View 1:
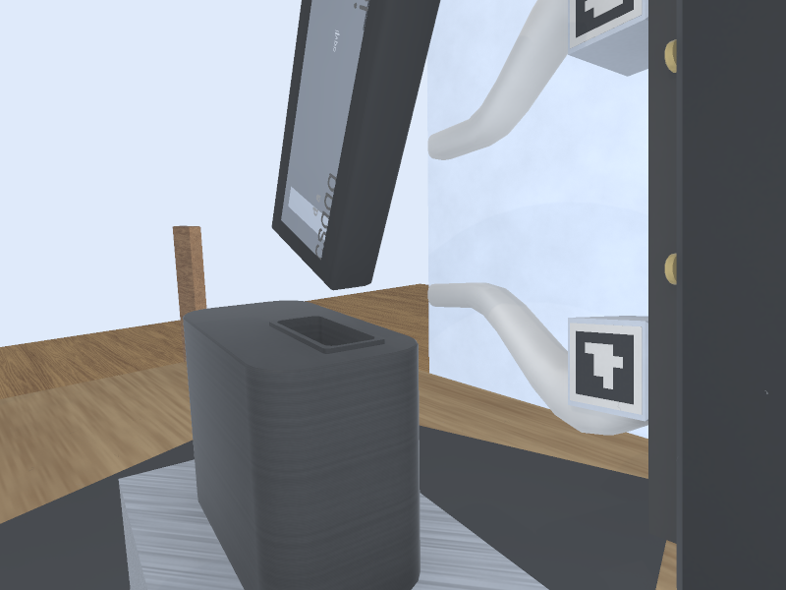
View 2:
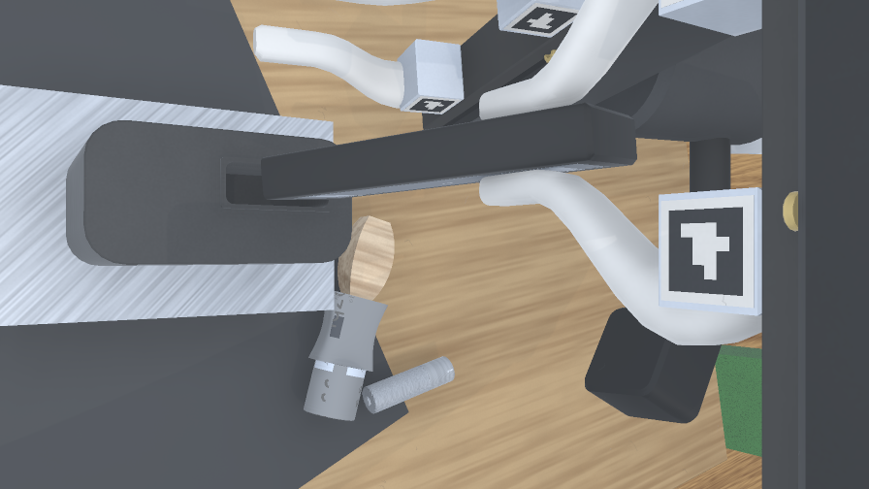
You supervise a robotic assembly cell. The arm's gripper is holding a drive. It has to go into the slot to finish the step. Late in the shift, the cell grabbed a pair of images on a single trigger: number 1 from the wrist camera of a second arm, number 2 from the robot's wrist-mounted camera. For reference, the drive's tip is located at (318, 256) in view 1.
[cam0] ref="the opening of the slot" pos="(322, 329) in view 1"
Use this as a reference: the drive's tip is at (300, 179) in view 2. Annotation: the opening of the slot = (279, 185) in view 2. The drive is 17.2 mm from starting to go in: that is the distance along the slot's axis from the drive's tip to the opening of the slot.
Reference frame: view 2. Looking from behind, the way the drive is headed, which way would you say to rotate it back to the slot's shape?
Clockwise.

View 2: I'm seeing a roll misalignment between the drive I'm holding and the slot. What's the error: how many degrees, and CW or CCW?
5.2° CCW

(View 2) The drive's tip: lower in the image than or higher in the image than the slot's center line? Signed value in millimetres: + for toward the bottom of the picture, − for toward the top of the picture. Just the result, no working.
+0.2
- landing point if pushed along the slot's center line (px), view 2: (279, 186)
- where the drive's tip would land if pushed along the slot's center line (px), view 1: (321, 329)
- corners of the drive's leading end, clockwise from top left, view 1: (274, 230), (307, 229), (367, 285), (331, 290)

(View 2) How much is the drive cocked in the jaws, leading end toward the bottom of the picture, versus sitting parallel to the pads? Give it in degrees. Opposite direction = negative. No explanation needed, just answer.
+3.0

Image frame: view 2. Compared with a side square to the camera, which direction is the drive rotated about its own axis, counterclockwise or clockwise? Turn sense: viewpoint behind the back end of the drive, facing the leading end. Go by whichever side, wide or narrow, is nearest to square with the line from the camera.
clockwise

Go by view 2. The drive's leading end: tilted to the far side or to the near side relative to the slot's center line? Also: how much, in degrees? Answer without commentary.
near side, 23.8°

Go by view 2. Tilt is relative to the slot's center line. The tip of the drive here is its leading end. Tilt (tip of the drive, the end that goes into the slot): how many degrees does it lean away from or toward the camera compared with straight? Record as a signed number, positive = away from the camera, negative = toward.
-23.8°

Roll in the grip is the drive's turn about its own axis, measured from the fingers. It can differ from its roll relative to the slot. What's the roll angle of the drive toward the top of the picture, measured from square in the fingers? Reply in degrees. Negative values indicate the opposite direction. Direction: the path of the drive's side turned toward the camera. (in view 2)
-3.8
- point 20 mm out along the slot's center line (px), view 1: (319, 244)
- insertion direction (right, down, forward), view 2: [-0.54, 0.03, 0.84]
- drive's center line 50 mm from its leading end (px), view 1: (361, 20)
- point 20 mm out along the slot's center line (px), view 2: (304, 177)
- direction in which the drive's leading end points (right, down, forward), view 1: [-0.23, 0.85, 0.48]

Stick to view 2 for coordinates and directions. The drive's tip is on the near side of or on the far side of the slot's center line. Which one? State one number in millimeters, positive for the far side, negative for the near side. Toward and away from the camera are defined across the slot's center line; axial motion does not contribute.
-0.2
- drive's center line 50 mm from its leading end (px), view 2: (455, 158)
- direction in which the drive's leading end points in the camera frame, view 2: [-0.84, 0.05, 0.54]
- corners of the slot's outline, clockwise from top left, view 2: (225, 161), (328, 168), (328, 207), (226, 203)

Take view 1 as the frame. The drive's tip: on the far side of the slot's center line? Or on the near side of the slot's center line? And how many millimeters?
near side, 0.1 mm
